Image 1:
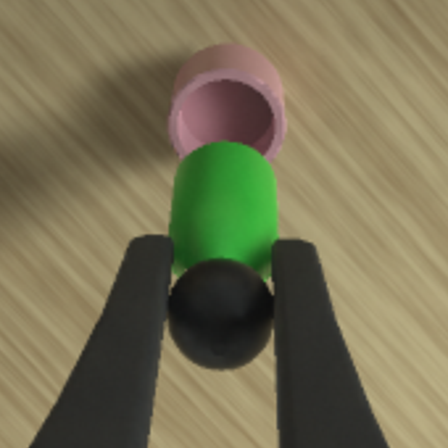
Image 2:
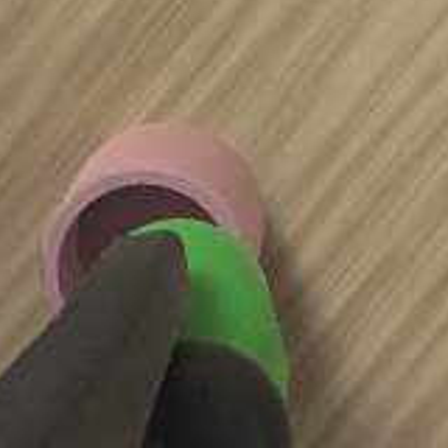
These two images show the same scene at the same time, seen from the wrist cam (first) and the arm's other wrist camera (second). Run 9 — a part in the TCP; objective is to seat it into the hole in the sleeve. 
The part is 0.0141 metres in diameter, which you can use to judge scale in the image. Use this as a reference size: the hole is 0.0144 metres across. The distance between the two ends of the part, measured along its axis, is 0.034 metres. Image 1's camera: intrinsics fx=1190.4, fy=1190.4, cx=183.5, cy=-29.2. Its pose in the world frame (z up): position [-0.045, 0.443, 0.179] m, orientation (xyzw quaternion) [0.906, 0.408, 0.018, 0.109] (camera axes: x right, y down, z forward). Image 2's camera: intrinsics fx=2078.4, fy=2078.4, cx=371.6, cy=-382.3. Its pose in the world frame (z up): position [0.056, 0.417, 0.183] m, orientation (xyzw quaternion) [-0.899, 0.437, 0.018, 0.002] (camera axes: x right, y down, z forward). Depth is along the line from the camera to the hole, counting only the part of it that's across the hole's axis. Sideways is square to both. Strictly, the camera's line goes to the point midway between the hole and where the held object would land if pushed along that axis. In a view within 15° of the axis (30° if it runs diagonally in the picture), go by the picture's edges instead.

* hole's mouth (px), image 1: (226, 126)
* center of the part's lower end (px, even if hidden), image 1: (225, 184)
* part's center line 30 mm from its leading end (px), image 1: (220, 326)
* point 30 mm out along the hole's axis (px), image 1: (221, 209)
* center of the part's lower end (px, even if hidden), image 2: (177, 310)
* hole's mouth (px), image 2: (144, 271)
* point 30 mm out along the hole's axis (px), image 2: (80, 416)
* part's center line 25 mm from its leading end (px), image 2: (191, 430)
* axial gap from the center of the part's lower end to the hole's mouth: 11.6 mm
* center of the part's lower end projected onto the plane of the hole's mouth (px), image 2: (195, 261)
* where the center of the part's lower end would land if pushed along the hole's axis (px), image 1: (226, 153)
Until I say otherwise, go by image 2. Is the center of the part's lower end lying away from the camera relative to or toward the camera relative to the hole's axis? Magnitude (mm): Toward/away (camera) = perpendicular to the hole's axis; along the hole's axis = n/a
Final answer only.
toward, 2.4 mm
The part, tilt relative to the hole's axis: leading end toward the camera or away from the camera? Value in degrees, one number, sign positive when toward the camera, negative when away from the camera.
-5
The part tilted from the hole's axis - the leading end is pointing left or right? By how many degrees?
left, 8 degrees
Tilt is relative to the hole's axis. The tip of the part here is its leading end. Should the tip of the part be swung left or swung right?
It should be swung right.
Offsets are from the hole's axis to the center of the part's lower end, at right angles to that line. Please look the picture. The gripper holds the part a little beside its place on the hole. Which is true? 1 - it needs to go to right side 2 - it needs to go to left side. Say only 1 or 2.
2
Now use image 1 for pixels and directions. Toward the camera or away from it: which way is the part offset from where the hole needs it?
Away
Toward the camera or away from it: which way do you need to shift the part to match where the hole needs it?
Toward
